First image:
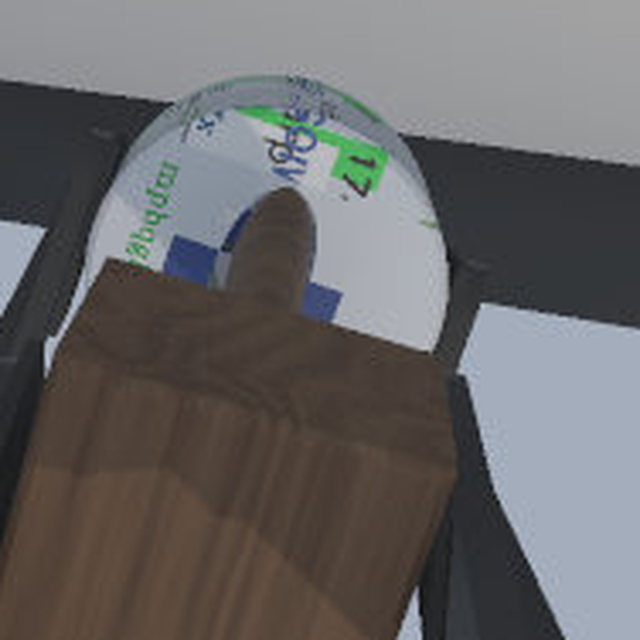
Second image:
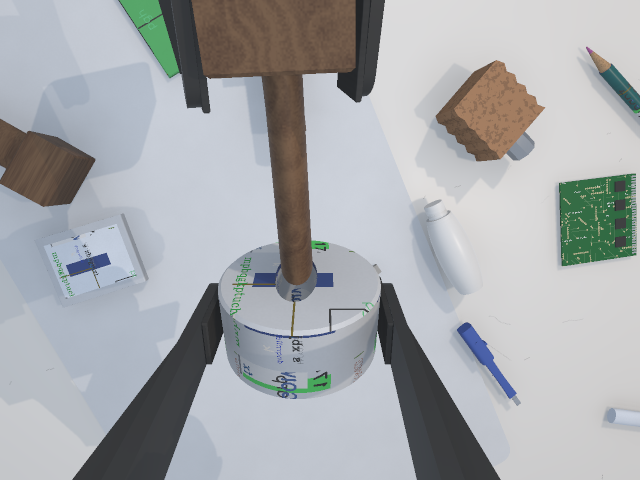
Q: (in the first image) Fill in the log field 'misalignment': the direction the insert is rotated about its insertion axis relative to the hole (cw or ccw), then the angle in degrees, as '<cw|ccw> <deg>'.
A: ccw 3

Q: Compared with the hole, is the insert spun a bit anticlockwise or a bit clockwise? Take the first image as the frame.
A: anticlockwise

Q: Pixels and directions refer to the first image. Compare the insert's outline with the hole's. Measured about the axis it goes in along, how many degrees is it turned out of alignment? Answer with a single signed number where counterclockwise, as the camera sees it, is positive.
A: +3 degrees

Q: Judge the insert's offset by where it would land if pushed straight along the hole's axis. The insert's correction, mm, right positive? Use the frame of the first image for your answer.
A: -0.8 mm

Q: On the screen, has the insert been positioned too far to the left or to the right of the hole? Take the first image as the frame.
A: It has been positioned too far to the right.

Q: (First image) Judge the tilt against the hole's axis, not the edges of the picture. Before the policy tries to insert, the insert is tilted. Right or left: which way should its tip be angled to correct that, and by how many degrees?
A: Left, 2 degrees

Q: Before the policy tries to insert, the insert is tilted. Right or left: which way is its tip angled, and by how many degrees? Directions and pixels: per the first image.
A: Right, 2 degrees

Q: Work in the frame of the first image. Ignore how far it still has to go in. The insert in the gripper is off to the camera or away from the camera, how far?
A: To the camera, 2.6 mm.

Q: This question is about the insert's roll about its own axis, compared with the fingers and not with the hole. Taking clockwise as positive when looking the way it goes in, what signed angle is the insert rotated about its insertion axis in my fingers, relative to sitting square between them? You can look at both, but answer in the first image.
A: 15°

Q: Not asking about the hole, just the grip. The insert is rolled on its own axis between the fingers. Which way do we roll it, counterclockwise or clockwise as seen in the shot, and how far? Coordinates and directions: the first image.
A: Counterclockwise, 15°
